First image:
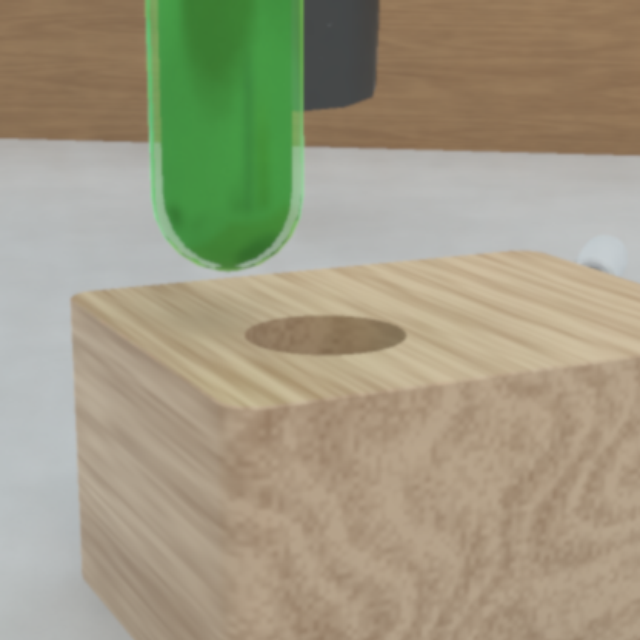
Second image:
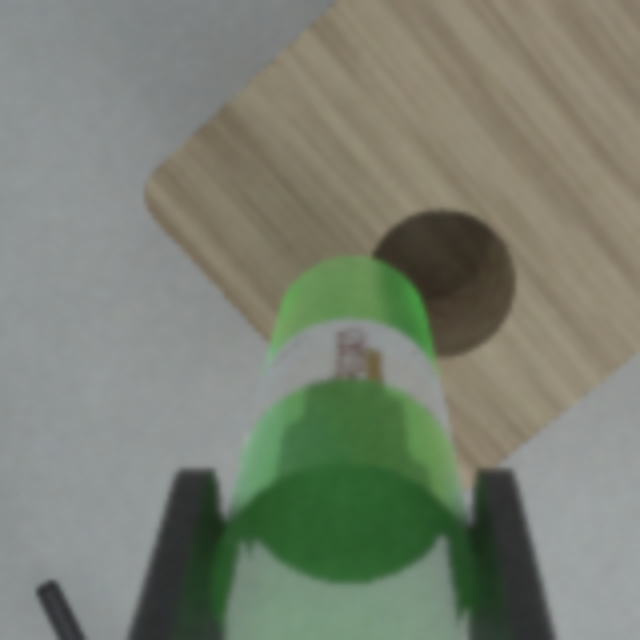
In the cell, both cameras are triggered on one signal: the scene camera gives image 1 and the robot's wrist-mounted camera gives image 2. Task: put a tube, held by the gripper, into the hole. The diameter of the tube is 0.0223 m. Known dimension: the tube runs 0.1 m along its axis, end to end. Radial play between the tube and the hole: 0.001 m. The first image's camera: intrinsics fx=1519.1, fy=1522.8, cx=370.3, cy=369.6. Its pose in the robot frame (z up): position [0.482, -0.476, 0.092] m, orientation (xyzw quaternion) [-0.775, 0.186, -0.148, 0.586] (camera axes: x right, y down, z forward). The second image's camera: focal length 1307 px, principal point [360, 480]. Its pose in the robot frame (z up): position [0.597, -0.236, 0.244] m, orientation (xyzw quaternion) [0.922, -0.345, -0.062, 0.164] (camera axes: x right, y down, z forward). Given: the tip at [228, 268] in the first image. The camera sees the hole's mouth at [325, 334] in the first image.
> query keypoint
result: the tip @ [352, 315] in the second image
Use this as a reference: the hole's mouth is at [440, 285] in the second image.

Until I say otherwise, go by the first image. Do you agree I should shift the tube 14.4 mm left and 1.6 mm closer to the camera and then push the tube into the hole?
No. That move goes the wrong way. Shift the tube 14.4 mm right and 1.6 mm closer to the camera. Then push it straight in.
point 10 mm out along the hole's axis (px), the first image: [325, 268]
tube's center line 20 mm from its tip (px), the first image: [226, 133]
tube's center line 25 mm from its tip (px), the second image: [351, 356]
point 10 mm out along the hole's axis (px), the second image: [444, 298]
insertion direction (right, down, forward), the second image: [0.00, -0.35, 0.94]
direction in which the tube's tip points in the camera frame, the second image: [0.00, -0.35, 0.94]
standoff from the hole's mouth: 9.7 mm
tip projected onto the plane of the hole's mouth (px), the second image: [352, 301]
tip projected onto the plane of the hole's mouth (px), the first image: [229, 332]
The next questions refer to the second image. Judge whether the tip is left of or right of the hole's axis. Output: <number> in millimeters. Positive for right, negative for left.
-14.2
